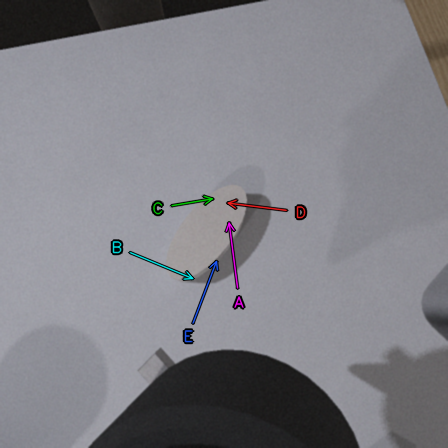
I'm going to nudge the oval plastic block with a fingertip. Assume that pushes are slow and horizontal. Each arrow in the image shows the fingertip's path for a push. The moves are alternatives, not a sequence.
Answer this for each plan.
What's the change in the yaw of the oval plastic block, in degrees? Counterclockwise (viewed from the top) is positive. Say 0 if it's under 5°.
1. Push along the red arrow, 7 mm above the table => 24
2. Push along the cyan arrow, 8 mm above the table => 24
